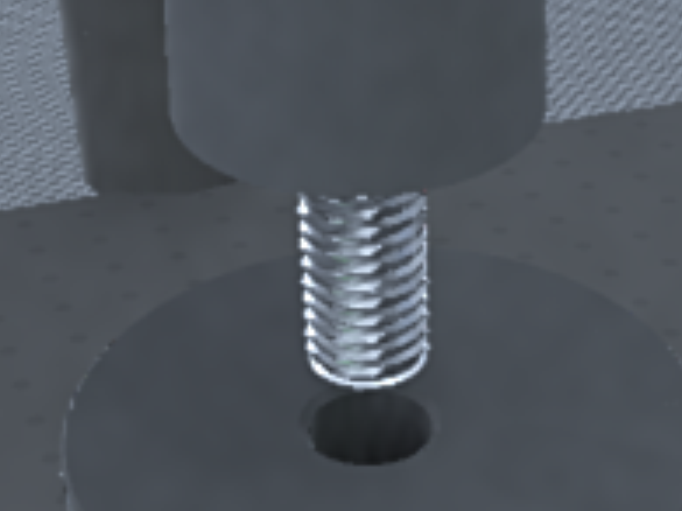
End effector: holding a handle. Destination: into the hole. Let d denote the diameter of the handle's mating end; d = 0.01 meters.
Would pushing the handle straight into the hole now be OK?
Yes. It's lined up and straight, so push it straight in.
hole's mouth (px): (370, 420)
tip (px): (368, 357)
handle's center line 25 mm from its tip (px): (358, 76)
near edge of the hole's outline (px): (371, 459)
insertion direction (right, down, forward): [0.00, 0.74, 0.67]
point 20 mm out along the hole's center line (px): (362, 214)
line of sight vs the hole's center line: 52°
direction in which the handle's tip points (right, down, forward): [0.00, 0.74, 0.67]
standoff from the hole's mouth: 7 mm
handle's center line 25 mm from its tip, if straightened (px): (358, 76)
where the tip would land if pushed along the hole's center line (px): (370, 421)
